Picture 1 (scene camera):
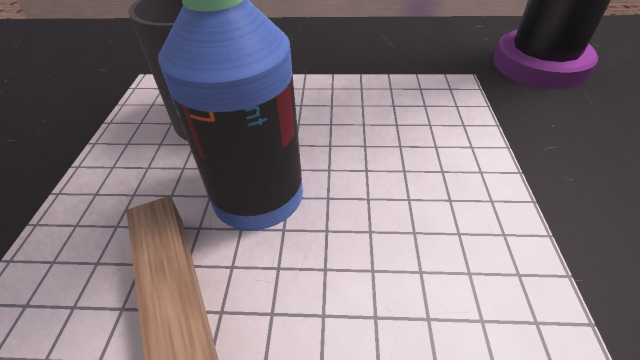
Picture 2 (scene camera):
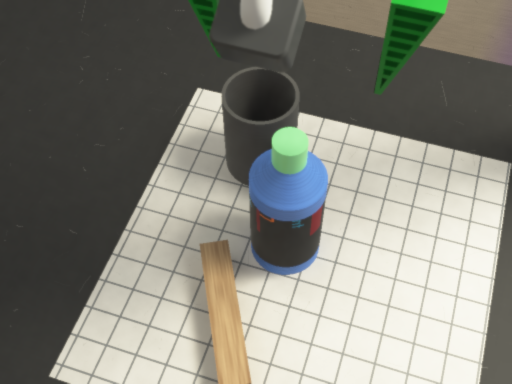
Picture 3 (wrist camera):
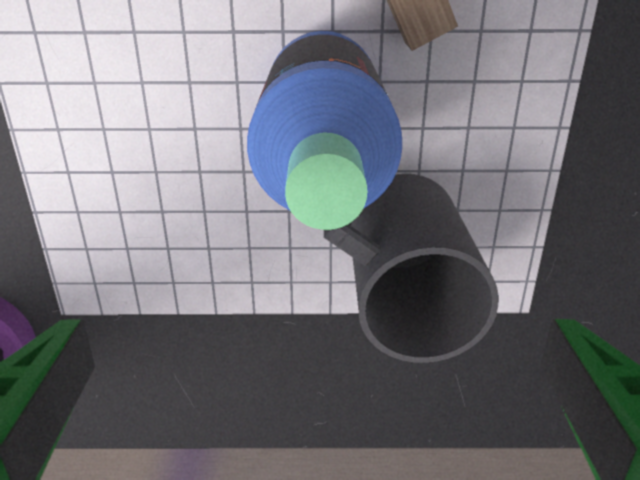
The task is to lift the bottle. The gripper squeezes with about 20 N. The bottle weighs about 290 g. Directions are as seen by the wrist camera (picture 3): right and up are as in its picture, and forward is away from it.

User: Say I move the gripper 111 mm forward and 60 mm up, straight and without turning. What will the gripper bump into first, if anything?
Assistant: Nothing
